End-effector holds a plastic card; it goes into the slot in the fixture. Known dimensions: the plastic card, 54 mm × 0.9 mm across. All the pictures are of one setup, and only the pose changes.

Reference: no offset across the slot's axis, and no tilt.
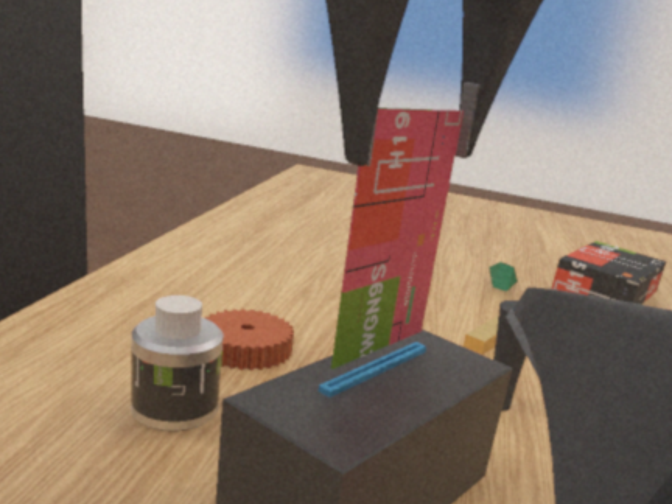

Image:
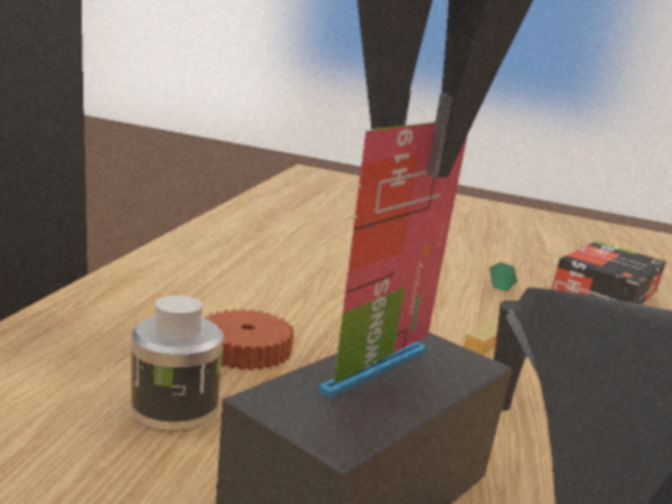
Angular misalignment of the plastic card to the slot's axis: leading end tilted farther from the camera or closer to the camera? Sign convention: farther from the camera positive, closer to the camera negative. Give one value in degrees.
5

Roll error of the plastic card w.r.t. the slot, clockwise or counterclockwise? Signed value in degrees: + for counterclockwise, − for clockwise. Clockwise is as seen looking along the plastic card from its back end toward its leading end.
-1

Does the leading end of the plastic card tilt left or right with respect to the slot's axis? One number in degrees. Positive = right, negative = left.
0

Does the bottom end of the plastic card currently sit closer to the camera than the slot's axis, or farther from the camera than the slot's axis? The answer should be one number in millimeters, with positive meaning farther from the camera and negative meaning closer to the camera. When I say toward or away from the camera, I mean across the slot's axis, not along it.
-1.4

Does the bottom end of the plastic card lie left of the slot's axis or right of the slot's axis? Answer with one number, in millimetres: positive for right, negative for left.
2.2
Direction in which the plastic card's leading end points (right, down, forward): [-0.15, 0.87, 0.47]
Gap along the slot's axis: 3.6 mm

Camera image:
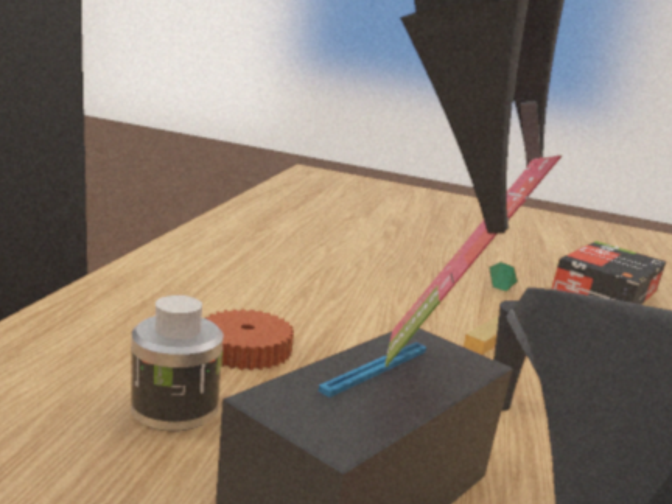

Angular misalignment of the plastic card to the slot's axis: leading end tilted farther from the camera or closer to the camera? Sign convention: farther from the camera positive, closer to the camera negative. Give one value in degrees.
-10

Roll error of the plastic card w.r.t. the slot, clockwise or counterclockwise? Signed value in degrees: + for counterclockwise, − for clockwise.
30

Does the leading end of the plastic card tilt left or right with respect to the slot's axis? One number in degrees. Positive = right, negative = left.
-29

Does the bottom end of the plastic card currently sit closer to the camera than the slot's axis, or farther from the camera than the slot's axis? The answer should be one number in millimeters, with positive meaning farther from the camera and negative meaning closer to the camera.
-1.3

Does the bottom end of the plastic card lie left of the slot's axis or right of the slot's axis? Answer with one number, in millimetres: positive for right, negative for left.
3.5
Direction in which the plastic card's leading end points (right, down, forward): [-0.62, 0.76, 0.19]
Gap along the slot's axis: 8.4 mm
